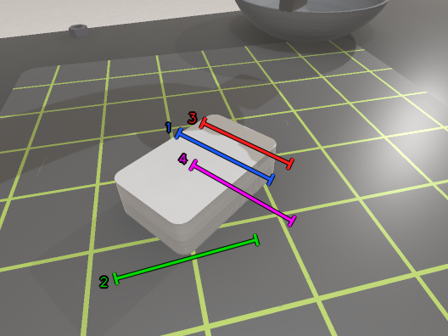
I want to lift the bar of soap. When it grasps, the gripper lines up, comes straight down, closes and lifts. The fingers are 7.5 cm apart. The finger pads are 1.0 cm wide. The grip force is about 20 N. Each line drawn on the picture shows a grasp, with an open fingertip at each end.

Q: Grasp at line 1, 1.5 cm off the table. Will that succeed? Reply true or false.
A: true
